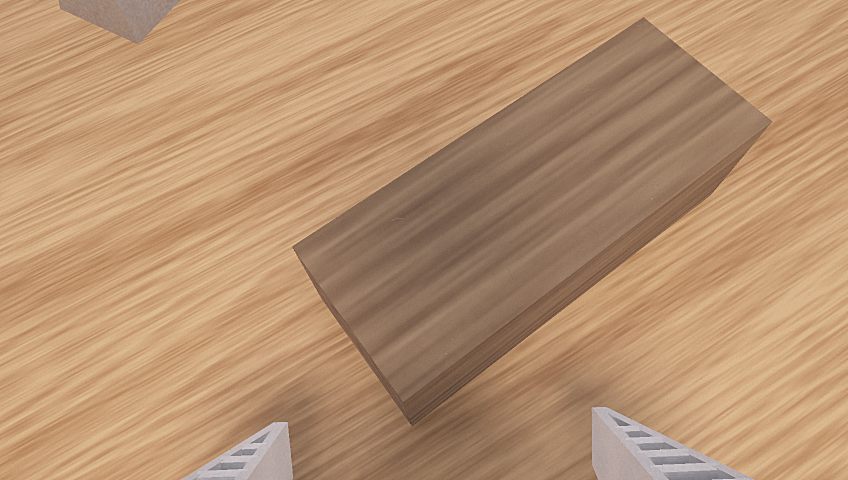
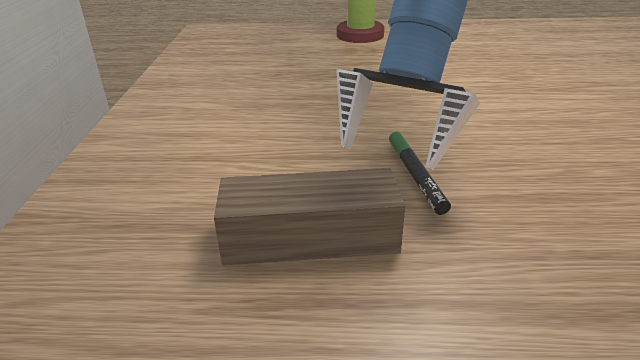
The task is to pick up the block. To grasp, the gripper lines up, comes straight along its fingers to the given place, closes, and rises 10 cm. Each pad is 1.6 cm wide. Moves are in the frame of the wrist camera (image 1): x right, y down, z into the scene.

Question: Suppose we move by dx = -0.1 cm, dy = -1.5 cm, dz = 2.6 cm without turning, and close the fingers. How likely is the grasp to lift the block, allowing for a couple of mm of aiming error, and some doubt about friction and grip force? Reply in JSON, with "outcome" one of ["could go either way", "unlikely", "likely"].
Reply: {"outcome": "unlikely"}

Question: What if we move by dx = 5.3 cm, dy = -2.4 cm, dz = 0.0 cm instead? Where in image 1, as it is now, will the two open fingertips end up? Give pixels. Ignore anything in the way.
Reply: (496, 358) and (798, 343)
